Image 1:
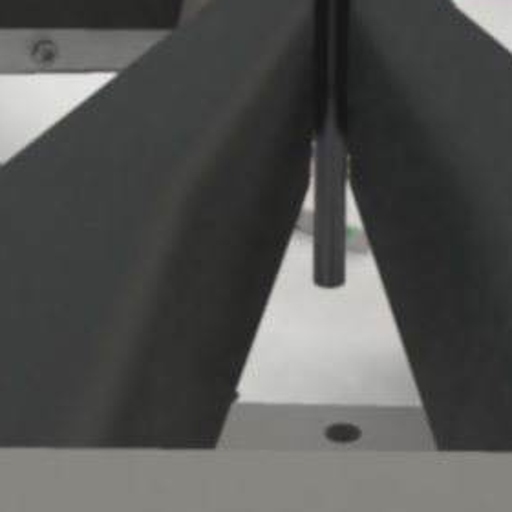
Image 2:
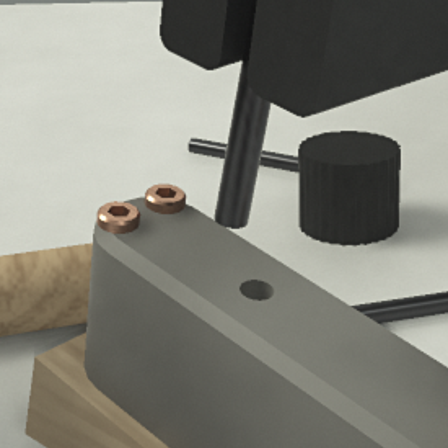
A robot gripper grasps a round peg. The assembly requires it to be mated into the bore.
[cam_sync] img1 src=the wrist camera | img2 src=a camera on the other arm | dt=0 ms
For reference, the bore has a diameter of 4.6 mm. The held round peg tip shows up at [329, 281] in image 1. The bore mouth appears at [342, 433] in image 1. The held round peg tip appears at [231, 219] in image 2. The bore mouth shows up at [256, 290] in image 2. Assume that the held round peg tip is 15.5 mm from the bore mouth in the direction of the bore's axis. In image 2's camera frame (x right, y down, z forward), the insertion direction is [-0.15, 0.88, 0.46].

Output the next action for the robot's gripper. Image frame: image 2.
Tilt the round peg's back end 2° left and 3° towards the camera, pivoting on its tip. Move the round peg 0.004 m right and 0.009 m away from the camera. Then slide it straight in.
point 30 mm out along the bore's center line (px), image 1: [345, 199]
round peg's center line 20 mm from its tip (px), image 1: [330, 131]
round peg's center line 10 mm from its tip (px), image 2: [245, 144]
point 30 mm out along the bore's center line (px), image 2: [288, 85]
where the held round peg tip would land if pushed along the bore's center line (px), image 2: [216, 325]
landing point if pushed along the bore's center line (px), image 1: [327, 394]
